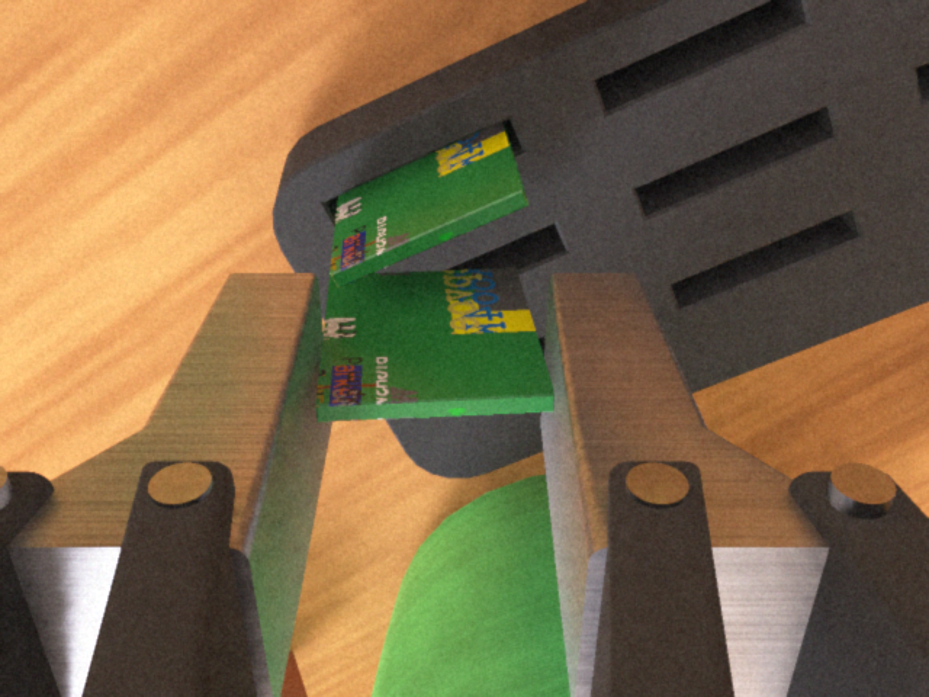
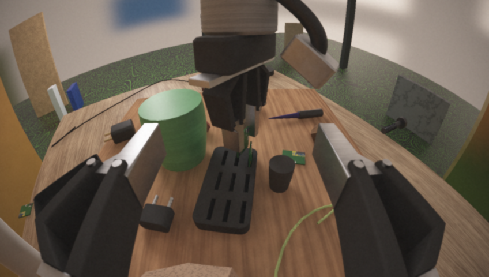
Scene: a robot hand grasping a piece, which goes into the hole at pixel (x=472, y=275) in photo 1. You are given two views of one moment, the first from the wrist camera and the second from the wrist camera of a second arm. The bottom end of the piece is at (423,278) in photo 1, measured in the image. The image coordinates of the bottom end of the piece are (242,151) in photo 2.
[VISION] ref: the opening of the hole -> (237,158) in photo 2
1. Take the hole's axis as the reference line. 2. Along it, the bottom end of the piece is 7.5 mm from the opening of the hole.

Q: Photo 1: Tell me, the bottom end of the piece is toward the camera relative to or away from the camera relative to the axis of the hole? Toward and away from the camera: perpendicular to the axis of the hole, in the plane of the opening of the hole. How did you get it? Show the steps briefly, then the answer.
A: Photo 1: leading end at (423,278), hole at (472,275)
Photo 2: leading end at (242,151), hole at (237,158)
Let g be the gap along the axis, d the offset away from photo 1's camera, and s the offset to the right in photo 1
s ≈ -6.5 mm
In photo 1 it looks -0.7 mm out along the axis: 0.47 g + 0.88 d + 0.05 s = -0.7
In photo 2 it looks 7.9 mm out along the axis: 0.73 g + 0.33 d - 0.6 s = 7.9
Solving: g = 7.5 mm, d = -4.4 mm
So: toward

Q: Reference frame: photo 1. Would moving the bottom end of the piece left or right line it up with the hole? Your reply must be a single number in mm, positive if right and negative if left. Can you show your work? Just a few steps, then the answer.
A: Leading end at (423,278), hole at (472,275)
Gap along the axis ≈ 7.5 mm
Pushed straight in, it lands at (422,252)
Its miss has a component of 47.3 px left
Scale that way ≈ 7.29 px/mm
Offset = 47.3 / 7.29 = 6.5 mm
So: 6.5

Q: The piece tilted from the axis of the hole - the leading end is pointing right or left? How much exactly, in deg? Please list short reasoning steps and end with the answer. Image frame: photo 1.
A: Leading end at (423,278)
30 mm back along its center line: (435,398)
If it were straight, that would be at (432,413)
The difference has a component of 4.6 px right
At about 9.75 px/mm, that's 4.6 / 9.75 = 0.5 mm
Its back end leans asin(0.5 / 30) = 1° that way, so its leading end points left
So: left, 1 degree

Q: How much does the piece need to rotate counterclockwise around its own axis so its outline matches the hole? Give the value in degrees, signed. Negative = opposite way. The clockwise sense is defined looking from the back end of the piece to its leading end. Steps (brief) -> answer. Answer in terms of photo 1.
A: Across its leading end, its midline runs from (330,281) to (516,274)
Matched to the hole, that would run from (341,314) to (508,240)
So it's rolled about 24° clockwise
So: 24

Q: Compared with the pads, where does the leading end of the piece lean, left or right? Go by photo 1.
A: left

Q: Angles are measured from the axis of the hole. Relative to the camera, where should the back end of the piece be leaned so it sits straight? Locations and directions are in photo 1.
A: Away from the camera

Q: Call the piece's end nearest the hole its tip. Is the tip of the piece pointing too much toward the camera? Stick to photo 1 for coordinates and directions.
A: No
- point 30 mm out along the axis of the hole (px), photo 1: (492,399)
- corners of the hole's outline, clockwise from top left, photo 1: (379,299), (555,224), (566,251), (393,324)
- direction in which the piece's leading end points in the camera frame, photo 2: [-0.03, 0.77, 0.64]
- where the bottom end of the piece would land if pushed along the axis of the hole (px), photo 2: (242,156)
